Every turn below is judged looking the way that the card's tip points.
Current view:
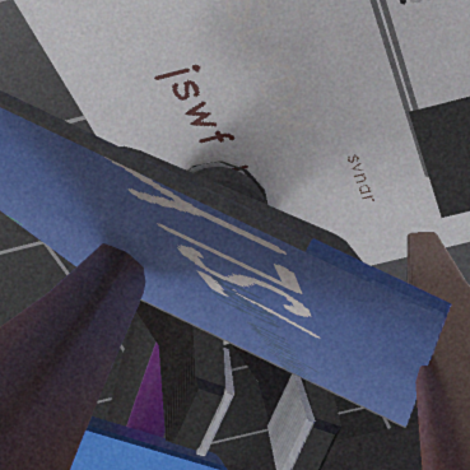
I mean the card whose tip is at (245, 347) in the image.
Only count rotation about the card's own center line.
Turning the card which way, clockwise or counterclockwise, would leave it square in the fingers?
Counterclockwise
